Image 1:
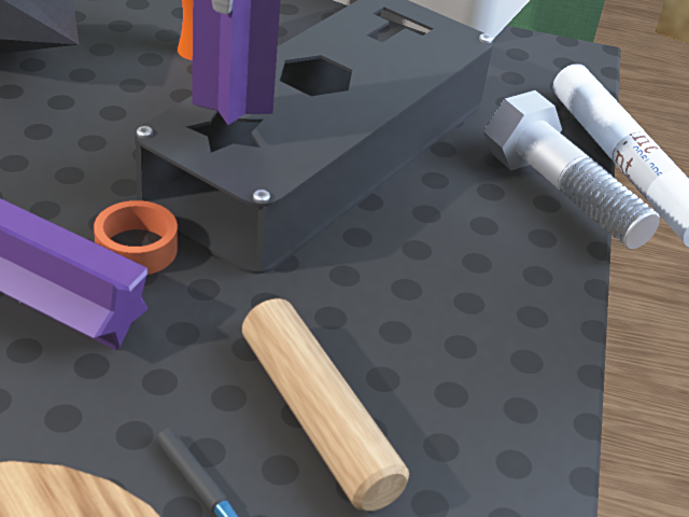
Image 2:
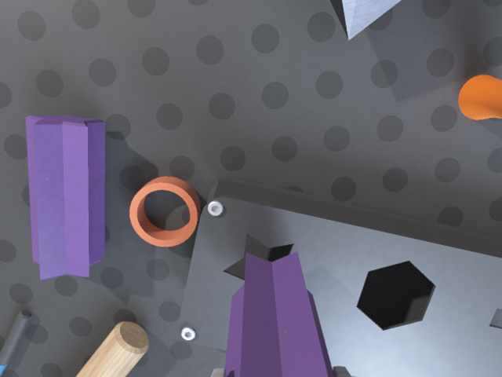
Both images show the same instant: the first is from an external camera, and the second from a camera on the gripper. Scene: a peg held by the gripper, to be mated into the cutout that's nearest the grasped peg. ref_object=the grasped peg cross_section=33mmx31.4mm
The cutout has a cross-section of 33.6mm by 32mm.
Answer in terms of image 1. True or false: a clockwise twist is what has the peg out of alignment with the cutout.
False
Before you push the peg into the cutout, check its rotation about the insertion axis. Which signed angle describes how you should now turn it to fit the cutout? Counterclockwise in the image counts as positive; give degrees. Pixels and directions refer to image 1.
-14°
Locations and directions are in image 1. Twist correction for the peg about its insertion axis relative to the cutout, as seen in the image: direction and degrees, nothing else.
clockwise 14°
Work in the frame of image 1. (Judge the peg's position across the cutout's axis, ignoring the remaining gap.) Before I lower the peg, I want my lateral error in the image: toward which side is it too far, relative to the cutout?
The right.
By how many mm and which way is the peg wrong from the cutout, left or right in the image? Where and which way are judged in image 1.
2.2 mm right
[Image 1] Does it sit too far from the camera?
Yes.
